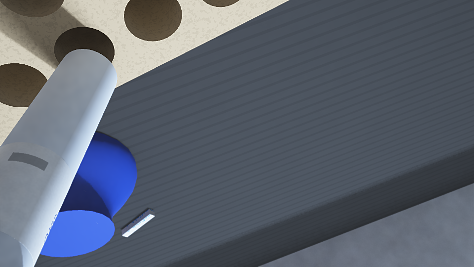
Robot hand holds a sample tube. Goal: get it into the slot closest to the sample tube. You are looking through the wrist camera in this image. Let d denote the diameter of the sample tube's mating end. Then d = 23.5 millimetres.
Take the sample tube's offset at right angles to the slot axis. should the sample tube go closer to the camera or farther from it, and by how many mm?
closer to the camera, 7.2 mm
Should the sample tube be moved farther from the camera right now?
No
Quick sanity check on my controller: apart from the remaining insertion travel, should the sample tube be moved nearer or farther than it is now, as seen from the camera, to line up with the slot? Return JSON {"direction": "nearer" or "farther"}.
{"direction": "nearer"}
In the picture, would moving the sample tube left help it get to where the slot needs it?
Yes
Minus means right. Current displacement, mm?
-1.2 mm
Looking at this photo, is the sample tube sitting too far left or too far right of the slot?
It's sitting too far right.
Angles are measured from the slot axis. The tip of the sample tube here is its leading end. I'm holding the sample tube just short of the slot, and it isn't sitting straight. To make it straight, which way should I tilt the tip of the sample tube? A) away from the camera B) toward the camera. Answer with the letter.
B
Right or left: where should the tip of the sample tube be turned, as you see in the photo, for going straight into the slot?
left
